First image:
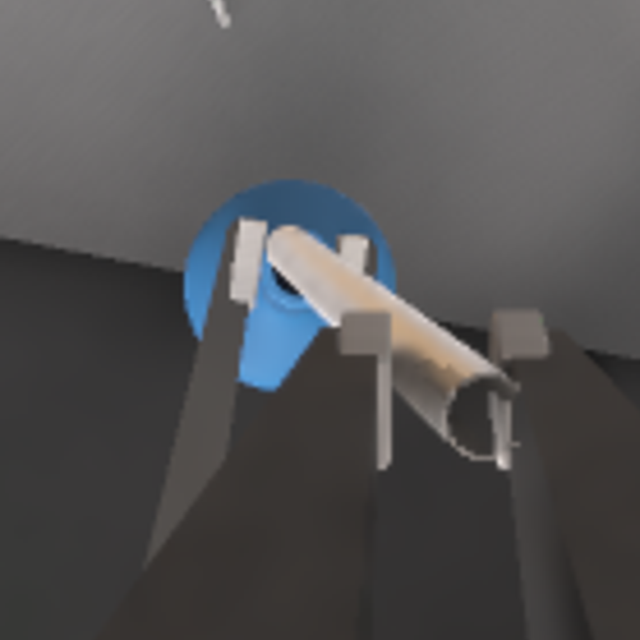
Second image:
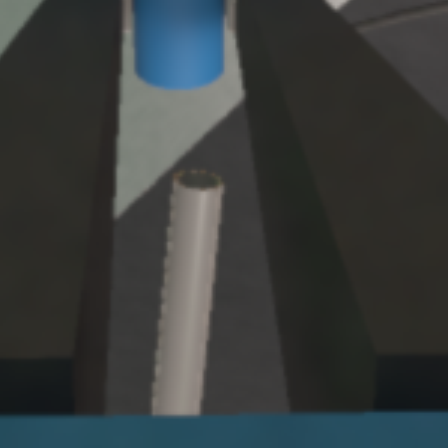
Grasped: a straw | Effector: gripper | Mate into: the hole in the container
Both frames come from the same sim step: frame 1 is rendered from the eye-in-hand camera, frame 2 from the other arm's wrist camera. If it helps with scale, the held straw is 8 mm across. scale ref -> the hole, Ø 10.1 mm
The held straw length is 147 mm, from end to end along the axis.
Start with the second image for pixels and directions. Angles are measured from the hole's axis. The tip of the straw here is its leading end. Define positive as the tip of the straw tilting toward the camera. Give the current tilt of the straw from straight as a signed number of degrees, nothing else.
-10
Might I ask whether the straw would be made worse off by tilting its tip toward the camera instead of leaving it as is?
No
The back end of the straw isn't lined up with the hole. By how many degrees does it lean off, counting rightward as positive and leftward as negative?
-6°
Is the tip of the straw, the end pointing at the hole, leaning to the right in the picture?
Yes
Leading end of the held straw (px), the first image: (289, 249)
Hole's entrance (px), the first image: (299, 268)
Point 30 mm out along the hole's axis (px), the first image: (307, 256)
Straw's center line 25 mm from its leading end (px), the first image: (308, 265)
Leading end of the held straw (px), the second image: (198, 180)
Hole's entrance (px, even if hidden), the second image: (179, 70)
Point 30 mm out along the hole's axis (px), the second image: (181, 235)
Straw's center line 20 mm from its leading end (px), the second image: (187, 295)
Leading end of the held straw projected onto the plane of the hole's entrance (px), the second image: (197, 65)
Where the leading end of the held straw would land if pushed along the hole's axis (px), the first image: (285, 258)
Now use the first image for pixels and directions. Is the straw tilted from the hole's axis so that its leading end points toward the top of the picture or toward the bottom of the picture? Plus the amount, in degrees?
10° up
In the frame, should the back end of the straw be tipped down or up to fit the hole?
up
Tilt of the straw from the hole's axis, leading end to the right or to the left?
Left
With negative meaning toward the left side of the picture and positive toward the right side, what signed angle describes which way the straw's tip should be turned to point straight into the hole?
+5°
